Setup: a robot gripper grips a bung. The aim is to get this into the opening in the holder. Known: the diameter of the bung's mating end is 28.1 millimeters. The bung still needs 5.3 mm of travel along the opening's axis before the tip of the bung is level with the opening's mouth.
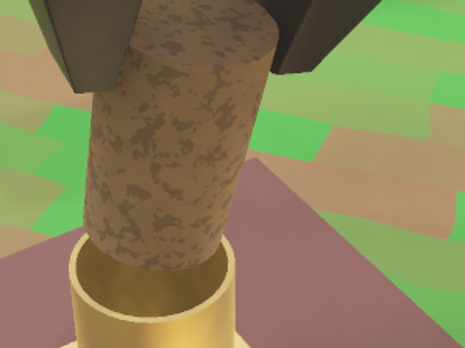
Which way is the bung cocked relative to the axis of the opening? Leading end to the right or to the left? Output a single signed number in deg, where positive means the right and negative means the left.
-10.4
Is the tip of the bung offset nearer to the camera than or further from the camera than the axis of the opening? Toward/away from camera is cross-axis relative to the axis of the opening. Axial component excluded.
further
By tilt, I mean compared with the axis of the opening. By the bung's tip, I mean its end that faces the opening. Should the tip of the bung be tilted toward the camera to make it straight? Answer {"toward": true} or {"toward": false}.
{"toward": false}
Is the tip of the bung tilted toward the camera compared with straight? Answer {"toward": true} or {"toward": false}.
{"toward": true}
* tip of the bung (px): (152, 224)
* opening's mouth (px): (151, 262)
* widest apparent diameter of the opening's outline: 152 px
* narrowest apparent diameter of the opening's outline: 104 px
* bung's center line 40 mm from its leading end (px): (186, 39)
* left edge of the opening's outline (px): (75, 266)
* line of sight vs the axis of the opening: 47.1 deg
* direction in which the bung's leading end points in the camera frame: [-0.12, 0.80, 0.59]
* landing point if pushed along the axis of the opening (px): (153, 245)
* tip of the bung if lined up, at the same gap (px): (150, 241)
